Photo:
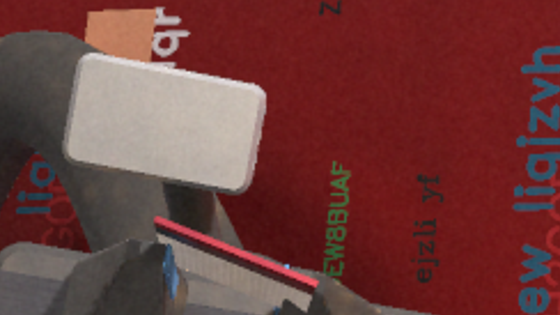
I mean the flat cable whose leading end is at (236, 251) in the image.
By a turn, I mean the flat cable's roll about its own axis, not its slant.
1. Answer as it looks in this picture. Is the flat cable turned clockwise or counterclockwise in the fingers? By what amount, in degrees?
Clockwise, 12°
